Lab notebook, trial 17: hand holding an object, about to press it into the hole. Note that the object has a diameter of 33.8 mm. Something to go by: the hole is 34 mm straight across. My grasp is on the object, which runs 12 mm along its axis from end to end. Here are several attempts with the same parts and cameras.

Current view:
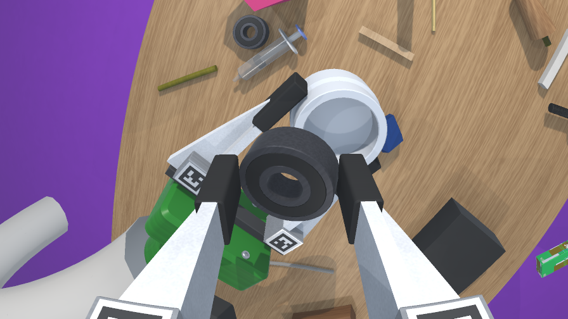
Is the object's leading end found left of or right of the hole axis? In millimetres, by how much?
21 mm left

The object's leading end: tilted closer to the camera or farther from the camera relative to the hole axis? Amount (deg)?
4 degrees closer

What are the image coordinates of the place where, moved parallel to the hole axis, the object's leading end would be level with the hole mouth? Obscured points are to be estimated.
(292, 136)

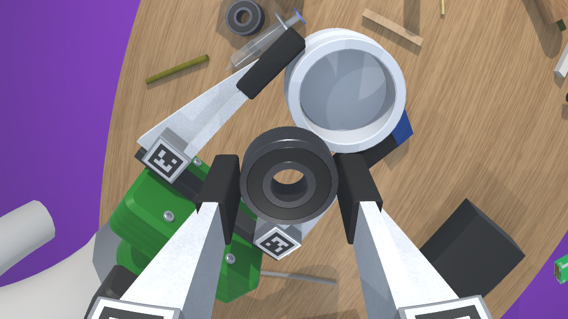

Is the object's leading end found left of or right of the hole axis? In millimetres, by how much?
27 mm left

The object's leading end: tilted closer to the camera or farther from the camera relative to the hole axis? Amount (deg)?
0 degrees

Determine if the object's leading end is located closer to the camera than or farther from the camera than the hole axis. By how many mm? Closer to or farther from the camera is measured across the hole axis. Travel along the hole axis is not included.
20 mm farther

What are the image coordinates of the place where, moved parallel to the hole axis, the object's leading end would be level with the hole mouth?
(287, 166)

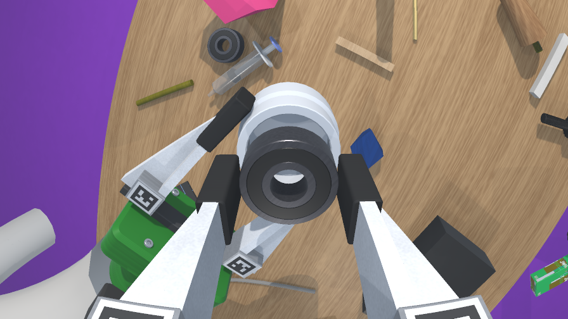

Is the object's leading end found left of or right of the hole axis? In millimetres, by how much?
0 mm

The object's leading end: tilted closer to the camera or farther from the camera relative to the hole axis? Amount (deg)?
0 degrees

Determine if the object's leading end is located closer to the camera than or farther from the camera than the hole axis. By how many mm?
0 mm

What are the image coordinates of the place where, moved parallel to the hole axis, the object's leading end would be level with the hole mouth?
(288, 154)

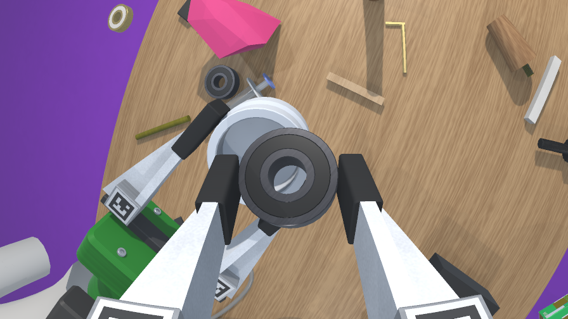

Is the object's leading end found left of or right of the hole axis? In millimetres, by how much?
15 mm right

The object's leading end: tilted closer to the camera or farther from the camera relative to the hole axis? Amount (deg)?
31 degrees farther

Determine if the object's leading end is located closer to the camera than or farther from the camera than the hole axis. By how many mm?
1 mm farther

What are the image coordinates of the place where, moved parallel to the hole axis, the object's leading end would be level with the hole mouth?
(291, 171)

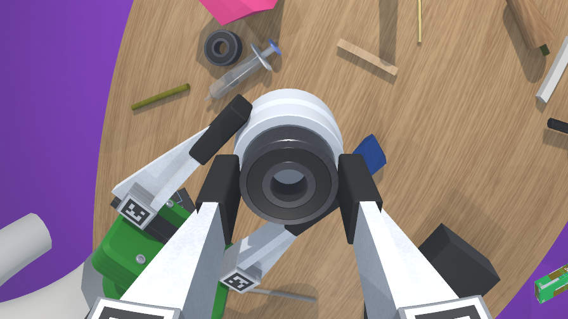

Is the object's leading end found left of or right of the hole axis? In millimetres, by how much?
0 mm

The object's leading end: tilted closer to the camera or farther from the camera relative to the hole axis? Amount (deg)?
0 degrees

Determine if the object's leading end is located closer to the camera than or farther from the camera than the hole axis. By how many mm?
0 mm

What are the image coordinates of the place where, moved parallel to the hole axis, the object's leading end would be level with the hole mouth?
(288, 168)

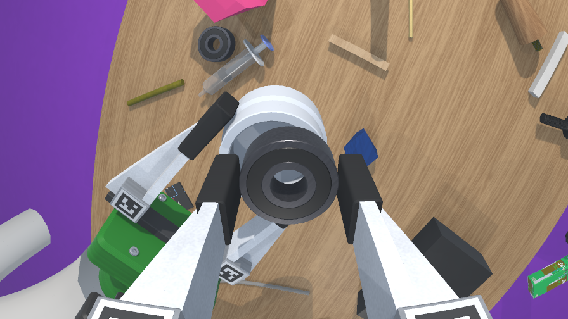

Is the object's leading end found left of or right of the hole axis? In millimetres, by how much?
6 mm right

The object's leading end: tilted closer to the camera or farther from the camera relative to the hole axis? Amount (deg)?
1 degree farther

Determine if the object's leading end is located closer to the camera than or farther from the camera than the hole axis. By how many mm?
0 mm

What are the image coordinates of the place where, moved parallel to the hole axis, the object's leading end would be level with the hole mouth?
(288, 162)

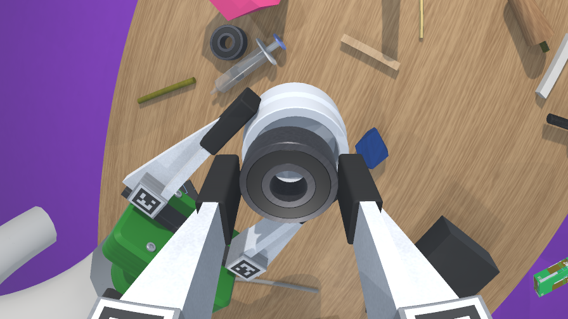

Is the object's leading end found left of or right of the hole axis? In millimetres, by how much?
2 mm left

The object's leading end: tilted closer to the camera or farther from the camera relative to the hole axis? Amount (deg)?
3 degrees closer

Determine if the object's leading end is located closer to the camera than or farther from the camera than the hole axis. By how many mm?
0 mm

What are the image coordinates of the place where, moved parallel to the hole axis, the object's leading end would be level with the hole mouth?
(289, 158)

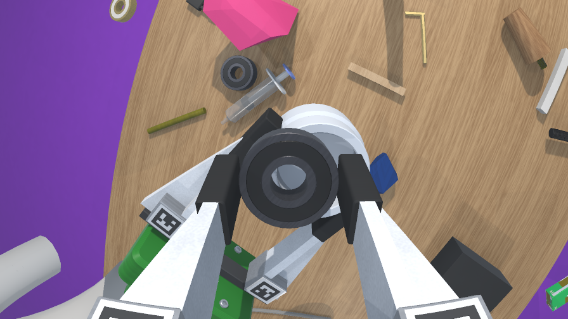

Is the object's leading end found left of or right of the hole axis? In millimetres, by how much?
11 mm left

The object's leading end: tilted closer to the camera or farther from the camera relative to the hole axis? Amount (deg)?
8 degrees farther

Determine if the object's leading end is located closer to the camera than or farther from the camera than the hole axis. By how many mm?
6 mm closer

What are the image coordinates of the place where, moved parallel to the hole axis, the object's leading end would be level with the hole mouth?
(288, 164)
